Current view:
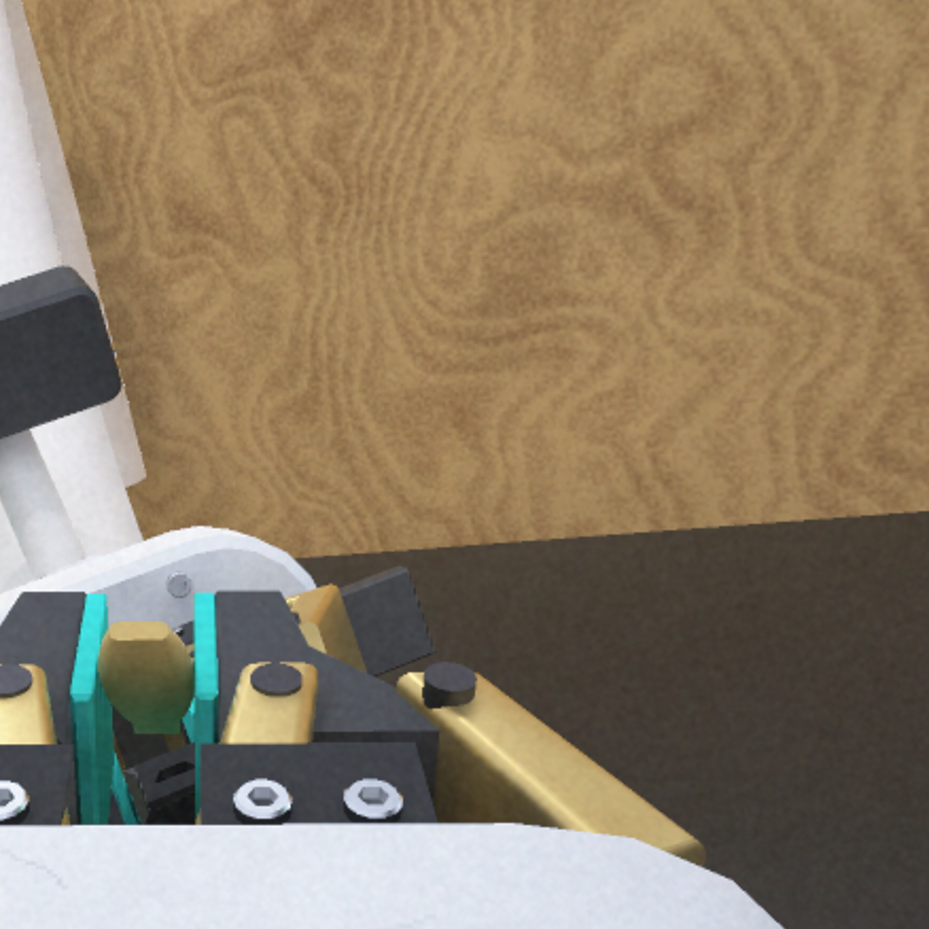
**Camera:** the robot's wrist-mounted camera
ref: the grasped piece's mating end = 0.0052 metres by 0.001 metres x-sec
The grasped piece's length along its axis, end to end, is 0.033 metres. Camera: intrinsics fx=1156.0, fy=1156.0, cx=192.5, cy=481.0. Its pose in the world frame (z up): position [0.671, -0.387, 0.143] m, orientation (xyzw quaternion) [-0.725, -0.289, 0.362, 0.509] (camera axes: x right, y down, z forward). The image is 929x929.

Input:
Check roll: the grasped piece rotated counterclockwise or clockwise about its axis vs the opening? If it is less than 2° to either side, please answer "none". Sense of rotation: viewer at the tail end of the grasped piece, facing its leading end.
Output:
clockwise
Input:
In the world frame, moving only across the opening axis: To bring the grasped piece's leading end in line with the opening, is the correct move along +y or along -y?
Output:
+y
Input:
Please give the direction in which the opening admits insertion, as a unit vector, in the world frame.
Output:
[-0.71, 0.34, -0.62]
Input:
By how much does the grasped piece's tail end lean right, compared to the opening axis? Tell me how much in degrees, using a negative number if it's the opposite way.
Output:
-1
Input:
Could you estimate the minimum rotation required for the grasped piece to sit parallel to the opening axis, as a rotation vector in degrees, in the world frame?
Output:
[0, 1, 1]
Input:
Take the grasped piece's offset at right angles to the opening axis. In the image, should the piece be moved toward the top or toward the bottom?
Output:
Top
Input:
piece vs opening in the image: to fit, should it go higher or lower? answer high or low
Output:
high
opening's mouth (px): (174, 770)
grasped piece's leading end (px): (158, 729)
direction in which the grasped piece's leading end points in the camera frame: [0.02, 0.46, 0.89]
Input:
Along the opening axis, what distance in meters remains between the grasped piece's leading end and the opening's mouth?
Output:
Unclear from nearly end-on: about 0.0110 to 0.0280 m. A look from the side would settle it.
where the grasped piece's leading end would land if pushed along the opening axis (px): (164, 776)
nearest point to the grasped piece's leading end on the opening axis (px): (169, 722)
